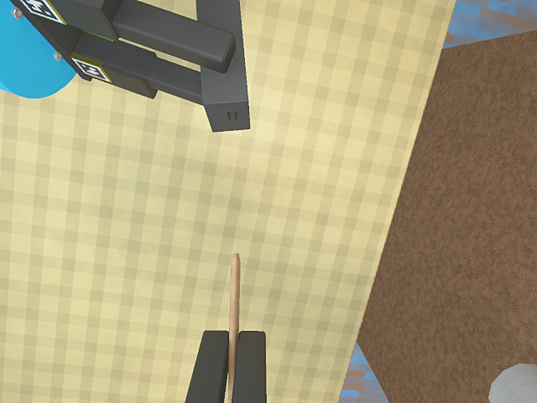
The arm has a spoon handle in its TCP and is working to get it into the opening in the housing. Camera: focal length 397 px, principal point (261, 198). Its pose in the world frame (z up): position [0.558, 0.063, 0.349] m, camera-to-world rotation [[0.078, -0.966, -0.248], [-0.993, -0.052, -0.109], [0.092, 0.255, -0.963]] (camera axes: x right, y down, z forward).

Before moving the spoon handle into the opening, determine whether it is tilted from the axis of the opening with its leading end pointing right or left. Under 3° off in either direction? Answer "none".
Right
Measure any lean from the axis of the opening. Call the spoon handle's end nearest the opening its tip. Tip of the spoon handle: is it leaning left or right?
Right.
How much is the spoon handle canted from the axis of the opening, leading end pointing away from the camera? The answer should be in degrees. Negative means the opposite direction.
-1
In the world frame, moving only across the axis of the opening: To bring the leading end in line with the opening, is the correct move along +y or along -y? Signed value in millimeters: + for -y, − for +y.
3.0
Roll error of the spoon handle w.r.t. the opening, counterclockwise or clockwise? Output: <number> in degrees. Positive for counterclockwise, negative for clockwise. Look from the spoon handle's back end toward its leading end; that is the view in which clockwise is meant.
7
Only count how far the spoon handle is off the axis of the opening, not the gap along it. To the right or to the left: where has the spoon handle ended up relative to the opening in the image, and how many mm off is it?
To the left, 3.2 mm
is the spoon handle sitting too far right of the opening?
no
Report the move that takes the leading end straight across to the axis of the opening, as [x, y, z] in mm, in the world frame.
[1.0, -3.0, 1.3]
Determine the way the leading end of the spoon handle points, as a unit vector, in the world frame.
[0.91, 0.02, -0.41]
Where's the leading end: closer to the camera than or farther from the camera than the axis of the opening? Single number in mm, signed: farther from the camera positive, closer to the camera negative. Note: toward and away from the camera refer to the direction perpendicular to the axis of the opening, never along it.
1.4
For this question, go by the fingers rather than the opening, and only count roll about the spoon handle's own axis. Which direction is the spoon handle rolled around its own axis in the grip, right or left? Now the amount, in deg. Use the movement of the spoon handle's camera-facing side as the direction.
7° left
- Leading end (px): (236, 253)
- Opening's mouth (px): (232, 115)
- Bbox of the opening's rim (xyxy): [227, 111, 237, 120]
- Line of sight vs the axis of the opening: 68°
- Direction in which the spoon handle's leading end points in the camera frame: [0.02, -0.99, 0.17]
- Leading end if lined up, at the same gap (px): (243, 252)
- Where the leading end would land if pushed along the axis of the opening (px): (225, 117)
